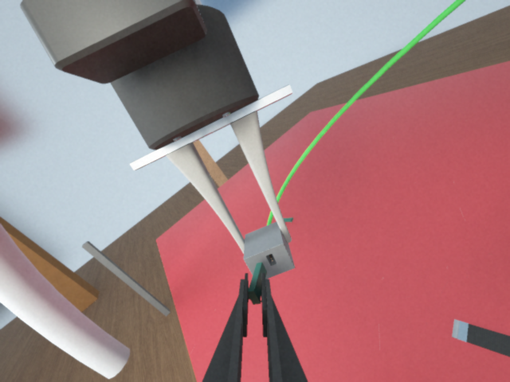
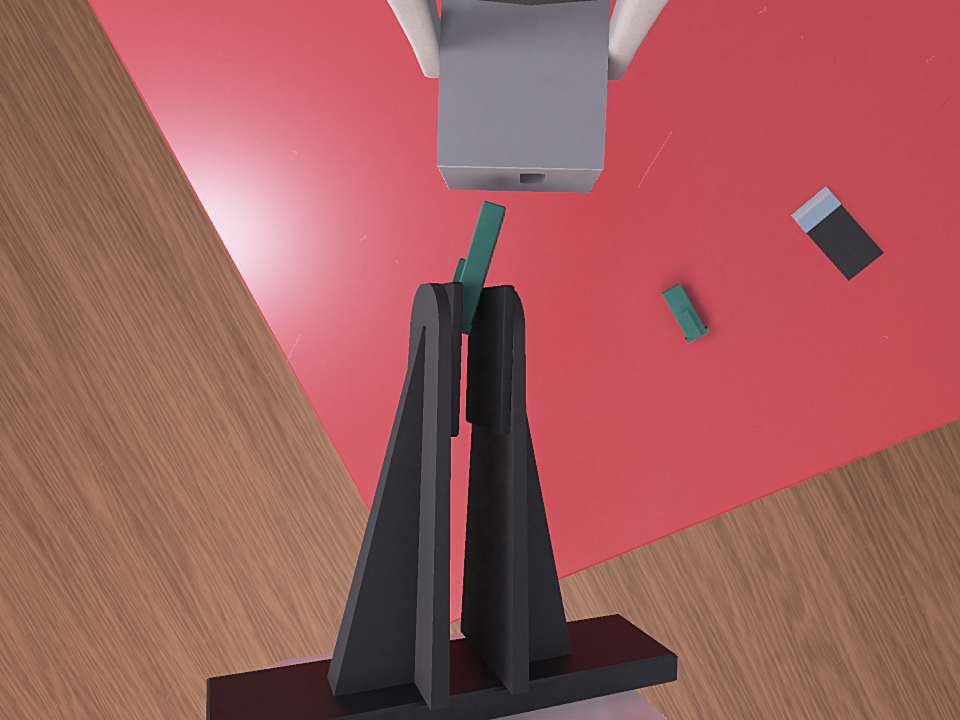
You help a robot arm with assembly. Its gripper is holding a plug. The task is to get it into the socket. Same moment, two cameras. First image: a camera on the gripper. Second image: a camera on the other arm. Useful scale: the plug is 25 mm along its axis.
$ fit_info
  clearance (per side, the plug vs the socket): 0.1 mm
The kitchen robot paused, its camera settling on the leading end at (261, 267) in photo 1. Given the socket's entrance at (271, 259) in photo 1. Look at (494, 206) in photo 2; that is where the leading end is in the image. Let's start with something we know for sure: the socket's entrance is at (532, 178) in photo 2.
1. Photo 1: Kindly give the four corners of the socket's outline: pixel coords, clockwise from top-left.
(265, 256), (271, 253), (277, 263), (270, 266)
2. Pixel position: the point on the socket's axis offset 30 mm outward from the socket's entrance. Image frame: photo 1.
(275, 291)
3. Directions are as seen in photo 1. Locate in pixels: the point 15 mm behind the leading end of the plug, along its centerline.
(257, 284)
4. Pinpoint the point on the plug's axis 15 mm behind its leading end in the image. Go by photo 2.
(472, 281)
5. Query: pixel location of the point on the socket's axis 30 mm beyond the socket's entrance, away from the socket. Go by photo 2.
(526, 333)
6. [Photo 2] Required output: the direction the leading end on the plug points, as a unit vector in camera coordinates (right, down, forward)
[0.29, -0.95, -0.07]
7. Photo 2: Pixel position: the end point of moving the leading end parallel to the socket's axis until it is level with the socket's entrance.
(495, 176)
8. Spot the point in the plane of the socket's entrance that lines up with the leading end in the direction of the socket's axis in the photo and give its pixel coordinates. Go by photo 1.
(261, 262)
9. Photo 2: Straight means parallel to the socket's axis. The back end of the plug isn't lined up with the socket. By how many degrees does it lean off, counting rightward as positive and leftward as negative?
-15.0°
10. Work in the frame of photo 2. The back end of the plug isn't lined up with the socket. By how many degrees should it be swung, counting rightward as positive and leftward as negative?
+15.0°
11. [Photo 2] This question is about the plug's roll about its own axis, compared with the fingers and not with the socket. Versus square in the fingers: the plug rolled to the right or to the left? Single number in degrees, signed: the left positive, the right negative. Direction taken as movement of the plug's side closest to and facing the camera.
+23.7
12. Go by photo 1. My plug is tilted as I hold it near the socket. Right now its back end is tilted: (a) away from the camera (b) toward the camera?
a
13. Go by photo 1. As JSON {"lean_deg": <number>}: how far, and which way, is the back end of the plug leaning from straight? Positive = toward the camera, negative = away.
{"lean_deg": -5.4}
